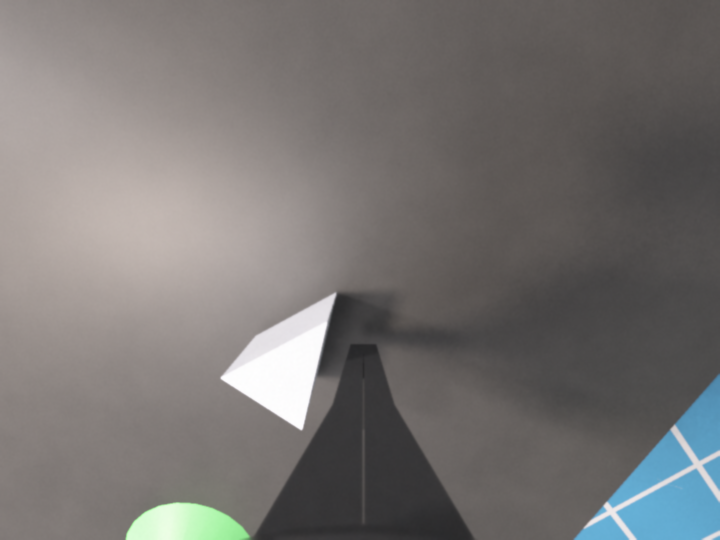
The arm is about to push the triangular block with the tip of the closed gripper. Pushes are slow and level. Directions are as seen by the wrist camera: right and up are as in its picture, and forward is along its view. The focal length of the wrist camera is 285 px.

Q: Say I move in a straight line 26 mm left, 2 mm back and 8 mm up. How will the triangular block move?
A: It slides, and turns counterclockwise by about 30° (seen from above).

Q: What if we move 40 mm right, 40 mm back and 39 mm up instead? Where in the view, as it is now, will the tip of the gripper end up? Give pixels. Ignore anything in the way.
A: (488, 262)

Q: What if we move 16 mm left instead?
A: (329, 348)

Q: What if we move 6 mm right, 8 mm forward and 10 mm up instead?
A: (374, 323)
